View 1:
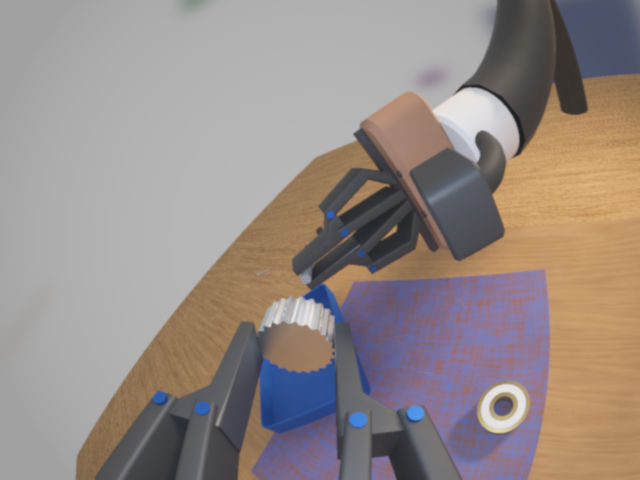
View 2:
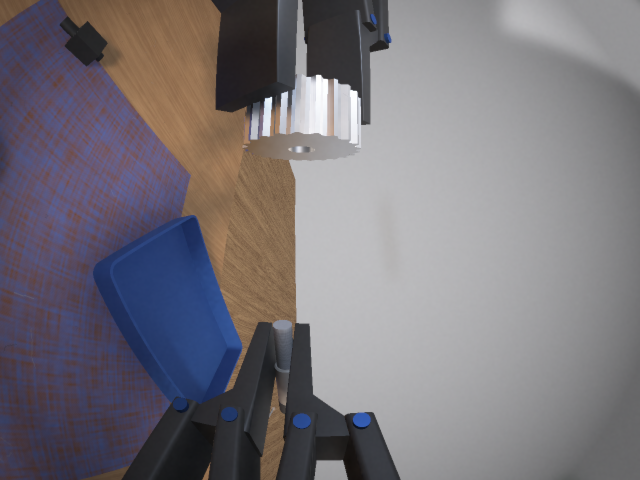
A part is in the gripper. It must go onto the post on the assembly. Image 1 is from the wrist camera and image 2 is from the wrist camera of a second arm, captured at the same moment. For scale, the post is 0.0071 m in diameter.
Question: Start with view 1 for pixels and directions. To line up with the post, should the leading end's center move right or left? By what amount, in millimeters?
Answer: 0.4 mm left
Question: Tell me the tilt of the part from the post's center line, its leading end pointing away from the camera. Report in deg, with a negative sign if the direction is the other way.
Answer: -3
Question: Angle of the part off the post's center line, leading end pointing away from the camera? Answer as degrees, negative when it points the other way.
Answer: -3
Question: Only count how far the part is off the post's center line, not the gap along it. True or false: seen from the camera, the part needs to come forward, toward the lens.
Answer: False
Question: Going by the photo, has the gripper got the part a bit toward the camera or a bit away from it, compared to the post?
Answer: A bit toward the camera, 12.6 mm.
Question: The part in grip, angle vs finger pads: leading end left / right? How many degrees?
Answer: 5° right
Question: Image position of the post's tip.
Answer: (305, 279)
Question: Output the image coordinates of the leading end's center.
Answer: (300, 324)
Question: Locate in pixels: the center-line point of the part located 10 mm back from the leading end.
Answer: (296, 341)
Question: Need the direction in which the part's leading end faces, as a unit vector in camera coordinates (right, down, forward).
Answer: [0.10, -0.42, 0.90]
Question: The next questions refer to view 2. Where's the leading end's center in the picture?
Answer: (301, 149)
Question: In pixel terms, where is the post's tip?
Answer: (282, 324)
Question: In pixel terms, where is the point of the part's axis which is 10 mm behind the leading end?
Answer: (302, 116)
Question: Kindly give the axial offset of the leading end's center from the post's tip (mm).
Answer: 59.6
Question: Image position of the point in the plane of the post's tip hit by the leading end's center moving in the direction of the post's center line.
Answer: (304, 339)
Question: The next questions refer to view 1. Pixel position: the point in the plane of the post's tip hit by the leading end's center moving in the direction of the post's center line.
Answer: (308, 262)
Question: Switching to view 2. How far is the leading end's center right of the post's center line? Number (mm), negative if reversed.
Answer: +7.3
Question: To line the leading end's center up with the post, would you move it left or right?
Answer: left
